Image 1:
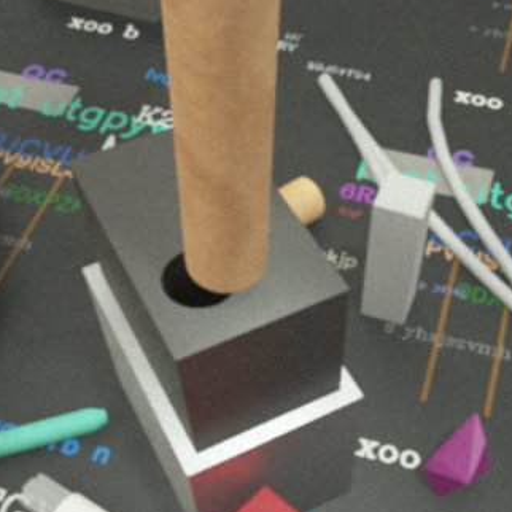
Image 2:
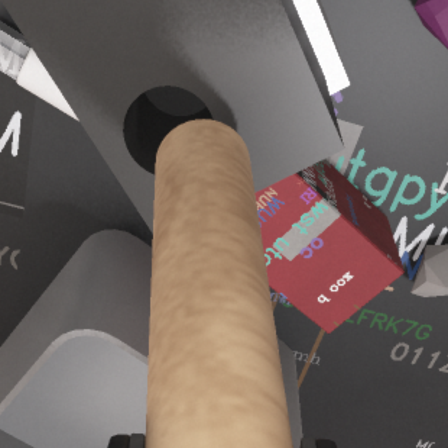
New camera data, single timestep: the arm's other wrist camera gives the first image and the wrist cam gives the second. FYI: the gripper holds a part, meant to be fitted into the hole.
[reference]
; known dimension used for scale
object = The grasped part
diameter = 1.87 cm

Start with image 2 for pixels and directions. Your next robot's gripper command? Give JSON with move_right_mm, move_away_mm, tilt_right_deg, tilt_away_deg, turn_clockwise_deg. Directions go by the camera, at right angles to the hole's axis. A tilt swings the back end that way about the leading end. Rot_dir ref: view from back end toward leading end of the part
{"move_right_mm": -7.4, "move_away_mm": -1.3, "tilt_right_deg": -4, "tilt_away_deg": -3, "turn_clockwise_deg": 0}
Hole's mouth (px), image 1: (200, 277)
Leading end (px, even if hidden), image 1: (226, 263)
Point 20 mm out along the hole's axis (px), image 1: (191, 218)
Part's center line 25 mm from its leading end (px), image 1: (224, 188)
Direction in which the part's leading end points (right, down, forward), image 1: [-0.08, 0.46, 0.89]
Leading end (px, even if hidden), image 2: (202, 161)
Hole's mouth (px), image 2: (169, 133)
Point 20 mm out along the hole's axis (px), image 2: (161, 175)
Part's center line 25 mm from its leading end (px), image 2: (206, 230)
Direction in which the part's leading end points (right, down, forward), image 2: [-0.03, -0.71, 0.70]
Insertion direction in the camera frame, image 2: [0.03, -0.66, 0.75]
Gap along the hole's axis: 8.0 mm
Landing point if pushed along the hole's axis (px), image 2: (204, 145)
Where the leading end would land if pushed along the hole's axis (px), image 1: (229, 285)
